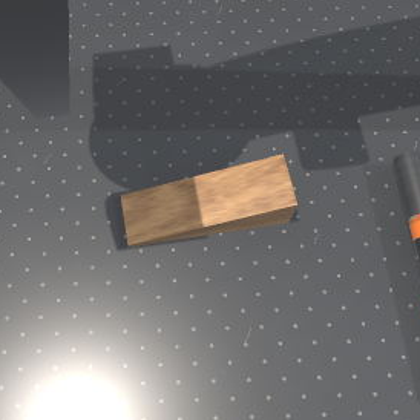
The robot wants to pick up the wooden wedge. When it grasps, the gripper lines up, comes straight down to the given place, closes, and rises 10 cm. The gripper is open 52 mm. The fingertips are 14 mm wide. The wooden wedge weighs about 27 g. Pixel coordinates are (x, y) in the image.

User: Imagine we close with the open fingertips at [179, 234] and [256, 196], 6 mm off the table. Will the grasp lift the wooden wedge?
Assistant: No
